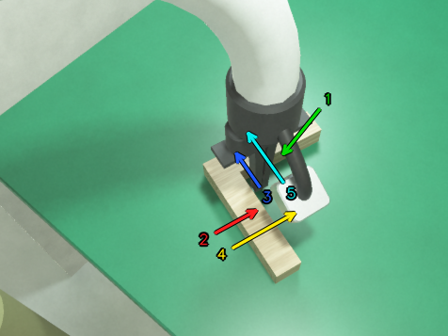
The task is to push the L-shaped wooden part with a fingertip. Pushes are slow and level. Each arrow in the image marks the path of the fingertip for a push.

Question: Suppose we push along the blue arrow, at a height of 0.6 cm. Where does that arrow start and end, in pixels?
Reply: From (259, 186) to (236, 153)

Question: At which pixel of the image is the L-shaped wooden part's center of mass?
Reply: (260, 185)

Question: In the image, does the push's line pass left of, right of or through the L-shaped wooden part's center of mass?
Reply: Through it

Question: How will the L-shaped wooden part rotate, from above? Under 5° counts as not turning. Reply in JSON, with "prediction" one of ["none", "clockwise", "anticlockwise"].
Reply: {"prediction": "none"}
